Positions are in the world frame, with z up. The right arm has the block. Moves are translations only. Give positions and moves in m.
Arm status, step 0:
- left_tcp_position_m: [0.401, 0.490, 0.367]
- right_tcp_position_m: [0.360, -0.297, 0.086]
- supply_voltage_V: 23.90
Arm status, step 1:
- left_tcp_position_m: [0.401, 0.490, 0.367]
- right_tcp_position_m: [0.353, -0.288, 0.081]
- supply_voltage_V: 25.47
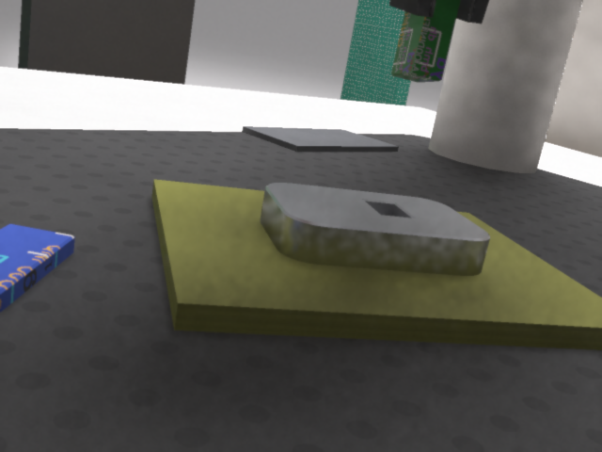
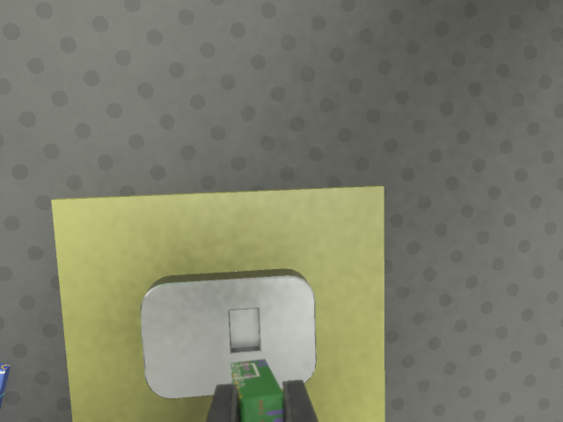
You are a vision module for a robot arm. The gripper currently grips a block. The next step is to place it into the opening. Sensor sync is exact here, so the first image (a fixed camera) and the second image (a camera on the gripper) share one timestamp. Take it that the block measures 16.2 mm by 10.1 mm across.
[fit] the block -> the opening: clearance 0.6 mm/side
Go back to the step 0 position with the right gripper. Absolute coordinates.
[0.360, -0.297, 0.086]
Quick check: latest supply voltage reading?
25.47 V
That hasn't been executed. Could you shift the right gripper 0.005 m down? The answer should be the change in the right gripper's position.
[0.000, 0.000, -0.005]
